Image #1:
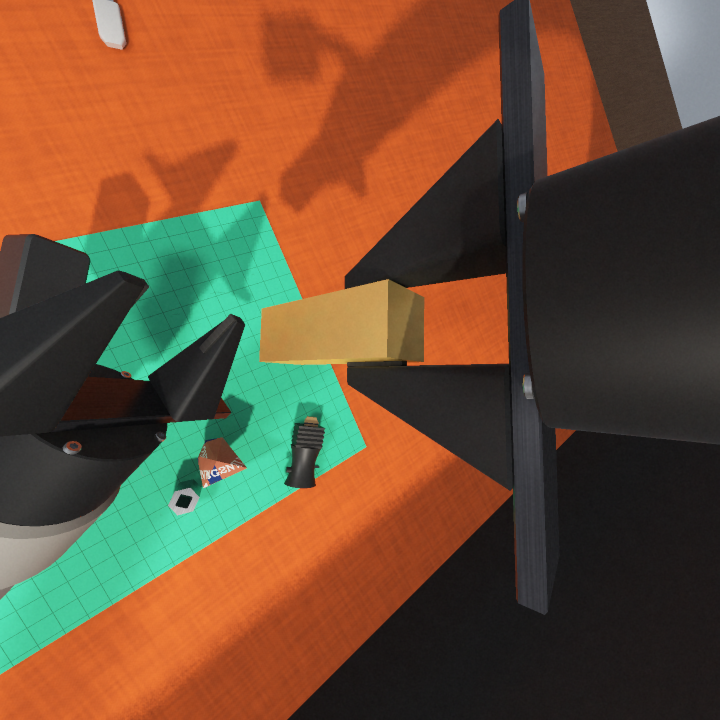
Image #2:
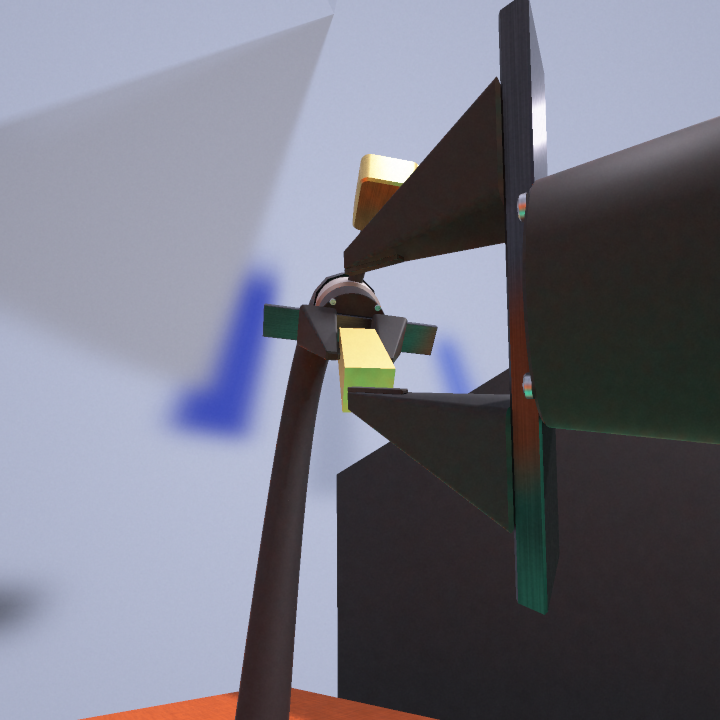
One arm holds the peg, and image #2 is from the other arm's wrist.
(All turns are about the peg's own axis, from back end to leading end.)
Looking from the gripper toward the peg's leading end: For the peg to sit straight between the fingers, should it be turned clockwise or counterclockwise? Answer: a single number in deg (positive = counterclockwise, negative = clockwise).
5
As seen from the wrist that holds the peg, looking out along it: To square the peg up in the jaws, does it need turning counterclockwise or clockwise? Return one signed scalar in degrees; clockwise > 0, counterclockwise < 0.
-5
